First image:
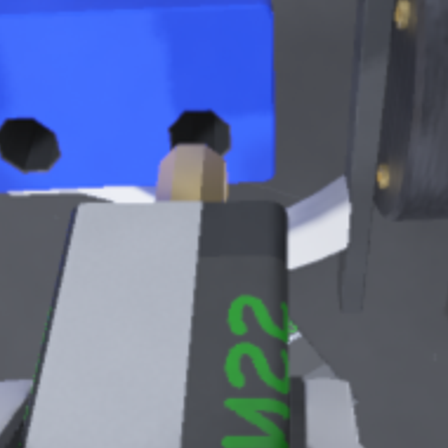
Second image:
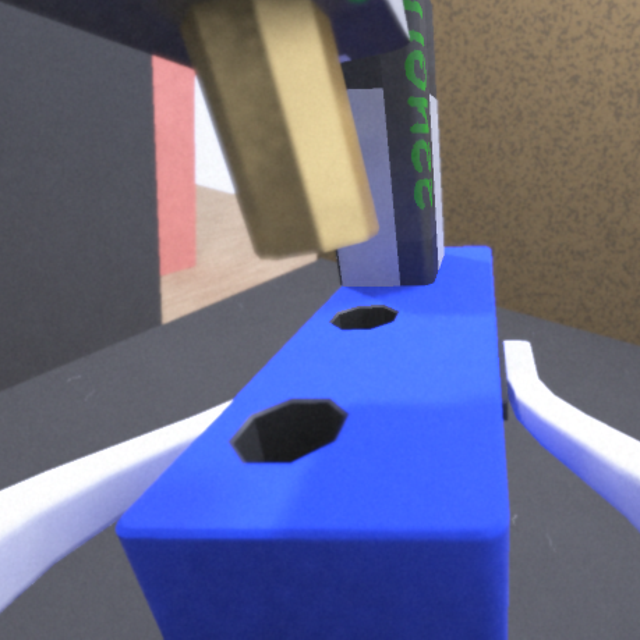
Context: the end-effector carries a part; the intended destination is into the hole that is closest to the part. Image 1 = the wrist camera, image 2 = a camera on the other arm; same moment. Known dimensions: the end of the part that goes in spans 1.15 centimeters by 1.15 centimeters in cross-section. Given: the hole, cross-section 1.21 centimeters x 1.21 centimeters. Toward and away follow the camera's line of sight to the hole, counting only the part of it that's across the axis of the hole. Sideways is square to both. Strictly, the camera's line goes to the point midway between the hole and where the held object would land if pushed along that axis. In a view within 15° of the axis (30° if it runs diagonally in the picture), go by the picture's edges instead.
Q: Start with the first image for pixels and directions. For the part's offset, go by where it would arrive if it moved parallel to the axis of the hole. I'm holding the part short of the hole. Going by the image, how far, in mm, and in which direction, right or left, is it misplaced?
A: 0.9 mm, left
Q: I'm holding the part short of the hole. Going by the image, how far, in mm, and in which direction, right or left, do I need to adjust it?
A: 0.9 mm, right
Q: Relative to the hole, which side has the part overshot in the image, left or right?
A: Left
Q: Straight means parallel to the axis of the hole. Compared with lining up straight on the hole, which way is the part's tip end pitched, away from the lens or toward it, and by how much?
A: Toward the lens, 9°
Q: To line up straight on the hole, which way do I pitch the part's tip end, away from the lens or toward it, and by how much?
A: Away from the lens, 9°
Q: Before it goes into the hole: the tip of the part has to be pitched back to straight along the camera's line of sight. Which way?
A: Away from the lens
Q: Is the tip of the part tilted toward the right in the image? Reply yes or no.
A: yes
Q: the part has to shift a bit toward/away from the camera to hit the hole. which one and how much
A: away, 7.2 mm
